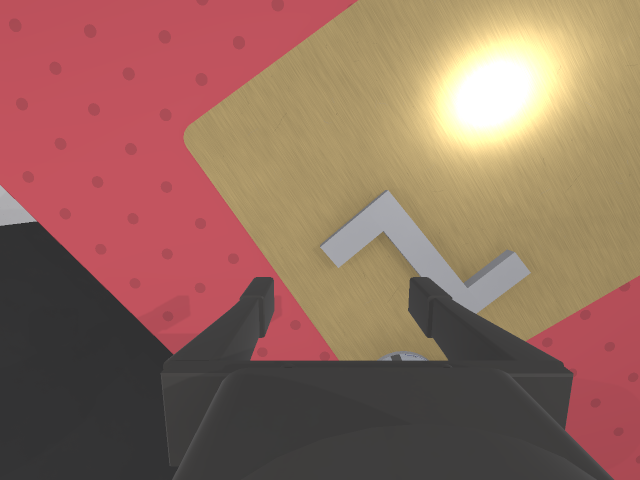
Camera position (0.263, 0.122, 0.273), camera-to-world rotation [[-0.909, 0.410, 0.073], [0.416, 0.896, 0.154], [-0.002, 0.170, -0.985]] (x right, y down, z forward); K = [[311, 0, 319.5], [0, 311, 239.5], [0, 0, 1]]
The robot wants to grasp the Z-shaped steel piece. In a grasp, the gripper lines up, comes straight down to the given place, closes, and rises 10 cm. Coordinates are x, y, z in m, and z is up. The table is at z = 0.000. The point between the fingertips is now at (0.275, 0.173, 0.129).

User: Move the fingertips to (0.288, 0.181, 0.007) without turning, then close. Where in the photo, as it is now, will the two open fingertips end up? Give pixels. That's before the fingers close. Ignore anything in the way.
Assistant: (285, 260) and (359, 260)

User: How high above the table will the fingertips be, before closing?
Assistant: 0.007 m

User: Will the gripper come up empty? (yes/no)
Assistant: yes

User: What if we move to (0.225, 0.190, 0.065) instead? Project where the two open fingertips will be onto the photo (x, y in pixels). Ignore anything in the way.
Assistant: (364, 254) and (460, 254)

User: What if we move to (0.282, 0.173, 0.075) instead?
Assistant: (276, 270) and (375, 270)

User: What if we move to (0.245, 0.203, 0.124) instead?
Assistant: (355, 318) and (482, 318)

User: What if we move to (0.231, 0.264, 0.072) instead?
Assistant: (399, 353) and (491, 353)
